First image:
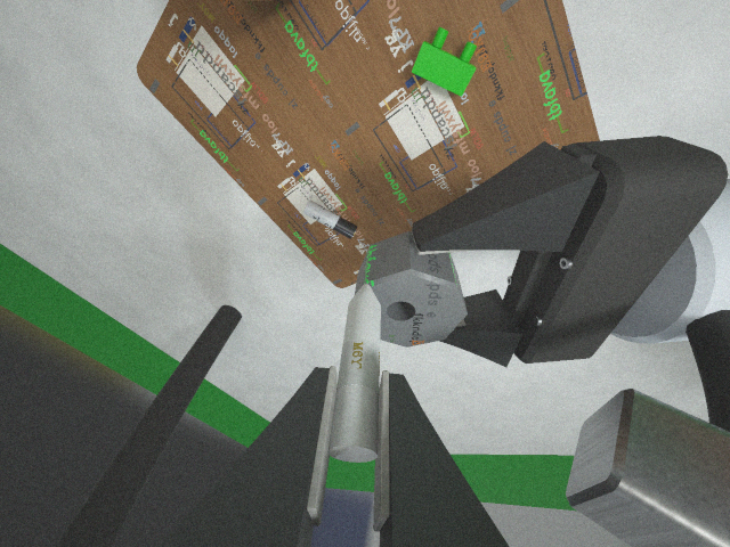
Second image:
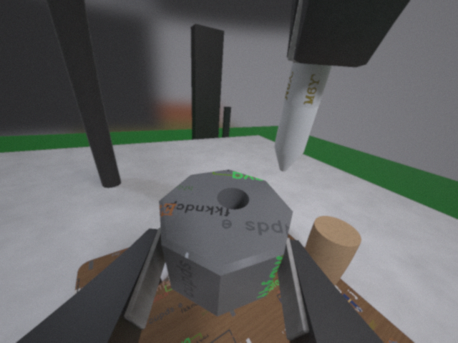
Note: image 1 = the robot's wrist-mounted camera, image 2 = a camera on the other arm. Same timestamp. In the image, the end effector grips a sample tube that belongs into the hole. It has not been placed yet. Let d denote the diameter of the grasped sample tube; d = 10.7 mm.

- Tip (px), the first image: x=366, y=286
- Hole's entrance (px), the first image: x=400, y=311
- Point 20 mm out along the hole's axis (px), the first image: x=401, y=353
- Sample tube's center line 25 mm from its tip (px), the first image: x=361, y=347
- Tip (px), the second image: x=282, y=169
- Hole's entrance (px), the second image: x=233, y=197
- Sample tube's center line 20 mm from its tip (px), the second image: x=296, y=121
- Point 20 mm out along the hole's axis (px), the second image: x=238, y=148
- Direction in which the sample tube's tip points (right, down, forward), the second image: [-0.05, 0.82, 0.57]
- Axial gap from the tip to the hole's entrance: 6.1 mm
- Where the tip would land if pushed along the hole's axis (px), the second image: x=279, y=181
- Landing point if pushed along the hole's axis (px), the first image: x=367, y=275
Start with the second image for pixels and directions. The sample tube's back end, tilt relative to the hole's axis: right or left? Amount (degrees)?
0°
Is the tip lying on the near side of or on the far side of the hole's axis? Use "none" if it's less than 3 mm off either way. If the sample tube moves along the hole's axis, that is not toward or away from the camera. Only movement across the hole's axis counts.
Far side
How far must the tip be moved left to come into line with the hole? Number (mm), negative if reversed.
16.4
